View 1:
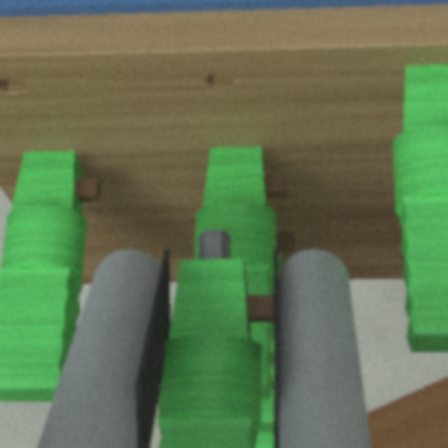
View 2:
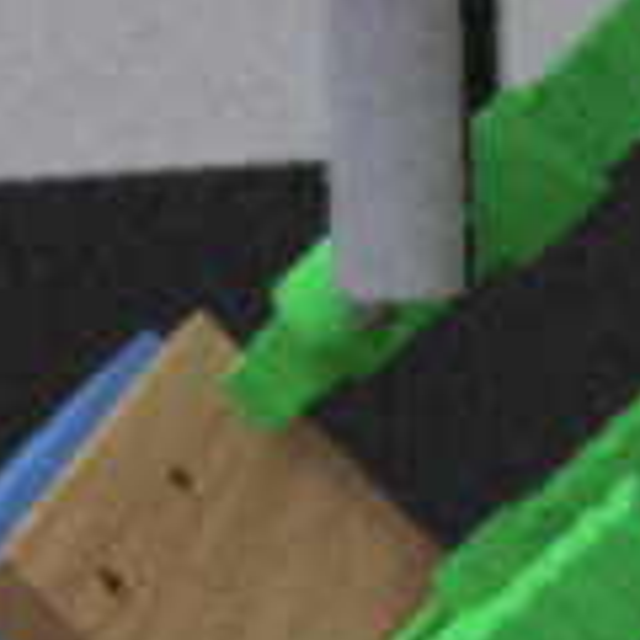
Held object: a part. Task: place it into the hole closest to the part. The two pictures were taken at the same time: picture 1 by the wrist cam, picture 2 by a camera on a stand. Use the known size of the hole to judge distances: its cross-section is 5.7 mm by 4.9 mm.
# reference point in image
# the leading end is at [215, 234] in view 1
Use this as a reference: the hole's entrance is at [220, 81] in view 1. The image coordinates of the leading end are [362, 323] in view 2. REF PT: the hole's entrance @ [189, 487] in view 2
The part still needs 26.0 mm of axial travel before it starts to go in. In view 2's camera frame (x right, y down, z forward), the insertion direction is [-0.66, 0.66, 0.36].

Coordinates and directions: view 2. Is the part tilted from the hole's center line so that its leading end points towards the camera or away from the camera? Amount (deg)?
Towards, 0.1°
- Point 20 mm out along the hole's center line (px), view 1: [217, 196]
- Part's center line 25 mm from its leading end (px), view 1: [210, 405]
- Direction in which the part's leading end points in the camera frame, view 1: [0.00, -0.86, 0.52]
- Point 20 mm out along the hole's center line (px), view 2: [321, 361]
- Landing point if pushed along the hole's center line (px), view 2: [189, 488]
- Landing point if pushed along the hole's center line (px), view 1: [219, 81]
